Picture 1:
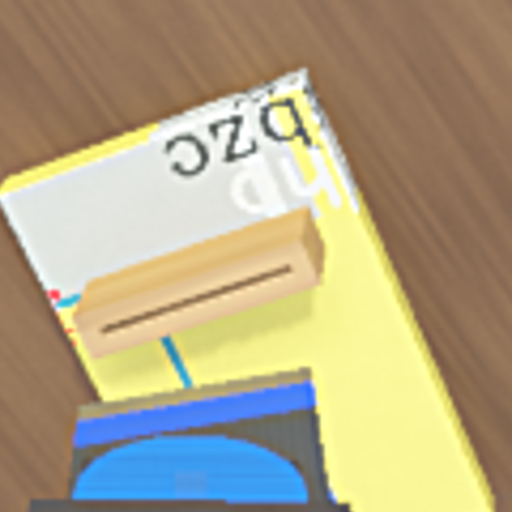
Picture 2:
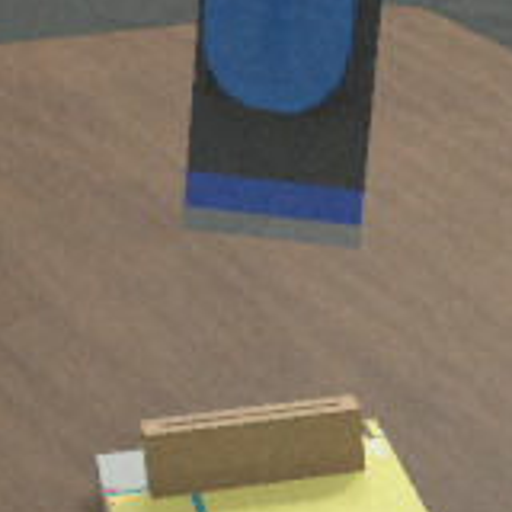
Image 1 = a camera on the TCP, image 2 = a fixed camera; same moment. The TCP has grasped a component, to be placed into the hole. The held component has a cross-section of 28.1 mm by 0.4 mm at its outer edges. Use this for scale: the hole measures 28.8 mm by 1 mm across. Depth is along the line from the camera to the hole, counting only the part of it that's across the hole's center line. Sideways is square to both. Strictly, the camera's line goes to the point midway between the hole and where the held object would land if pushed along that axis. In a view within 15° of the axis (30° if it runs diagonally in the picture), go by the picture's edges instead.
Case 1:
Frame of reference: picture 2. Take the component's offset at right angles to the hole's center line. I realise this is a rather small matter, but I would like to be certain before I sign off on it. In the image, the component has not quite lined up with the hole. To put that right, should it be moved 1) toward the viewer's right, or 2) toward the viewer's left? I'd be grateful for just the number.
2
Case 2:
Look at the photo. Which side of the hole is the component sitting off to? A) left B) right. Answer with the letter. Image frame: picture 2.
B
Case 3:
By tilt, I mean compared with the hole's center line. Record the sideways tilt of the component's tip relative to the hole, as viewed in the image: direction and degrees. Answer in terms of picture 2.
Left, 9°
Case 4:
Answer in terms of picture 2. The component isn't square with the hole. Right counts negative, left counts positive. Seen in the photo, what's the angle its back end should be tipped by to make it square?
9°
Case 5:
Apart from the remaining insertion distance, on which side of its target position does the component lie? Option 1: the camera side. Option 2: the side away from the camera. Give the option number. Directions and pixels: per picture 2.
2
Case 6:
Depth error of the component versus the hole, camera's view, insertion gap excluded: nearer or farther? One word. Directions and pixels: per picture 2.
farther
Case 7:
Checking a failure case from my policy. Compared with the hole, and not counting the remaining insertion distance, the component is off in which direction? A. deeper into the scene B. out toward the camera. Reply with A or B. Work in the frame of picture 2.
A
